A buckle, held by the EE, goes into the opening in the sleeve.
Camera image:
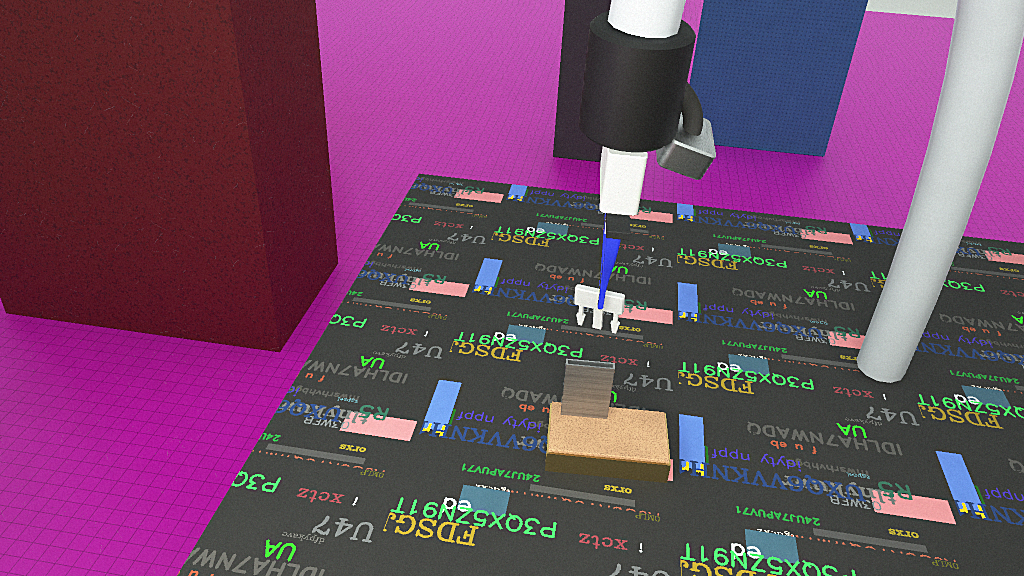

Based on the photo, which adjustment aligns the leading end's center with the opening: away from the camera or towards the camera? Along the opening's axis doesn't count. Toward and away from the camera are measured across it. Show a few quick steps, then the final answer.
Leading end at [597, 327], opening at [590, 363]
Gap along the axis ≈ 25.4 mm
Pushed straight in, it lands at [594, 351]
Its miss has a component of 12.9 px away from the camera
Scale that way ≈ 0.73 px/mm
Offset = 12.9 / 0.73 = 17.7 mm
Answer: Towards

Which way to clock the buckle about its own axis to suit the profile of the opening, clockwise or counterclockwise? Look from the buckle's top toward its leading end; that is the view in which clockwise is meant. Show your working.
Across its leading end, its midline runs from [578, 323] to [616, 332]
Matched to the opening, that would run from [577, 326] to [617, 328]
So it's rolled about 16° clockwise
Answer: Counterclockwise

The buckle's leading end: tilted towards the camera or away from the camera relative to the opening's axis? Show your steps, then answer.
Leading end at [597, 327]
10 mm back along its center line: [598, 318]
If it were straight, that would be at [598, 317]
The difference has a component of 0.6 px towards the camera
At about 0.7 px/mm, that's 0.6 / 0.7 = 0.9 mm
Its top leans asin(0.9 / 10) = 5° that way, so its leading end points away from the camera
Answer: Away

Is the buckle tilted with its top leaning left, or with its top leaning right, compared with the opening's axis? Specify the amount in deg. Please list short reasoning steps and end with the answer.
Leading end at [597, 327]
10 mm back along its center line: [598, 318]
If it were straight, that would be at [598, 317]
The difference has a component of 0.5 px left
At about 1.21 px/mm, that's 0.5 / 1.21 = 0.4 mm
Its top leans asin(0.4 / 10) = 2° that way, so its leading end points right
Answer: Left, 2°

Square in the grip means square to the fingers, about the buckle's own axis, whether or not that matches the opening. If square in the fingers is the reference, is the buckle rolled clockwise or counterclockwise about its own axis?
Clockwise

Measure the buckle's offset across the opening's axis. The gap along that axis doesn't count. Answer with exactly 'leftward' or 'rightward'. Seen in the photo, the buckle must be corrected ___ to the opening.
leftward

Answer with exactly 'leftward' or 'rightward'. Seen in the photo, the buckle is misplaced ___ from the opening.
rightward
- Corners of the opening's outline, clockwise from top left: [567, 359], [613, 364], [613, 367], [567, 363]
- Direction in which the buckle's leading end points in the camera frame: [0.01, 0.78, 0.62]
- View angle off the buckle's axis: 49°
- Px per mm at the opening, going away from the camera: 0.7
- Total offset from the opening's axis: 17.7 mm
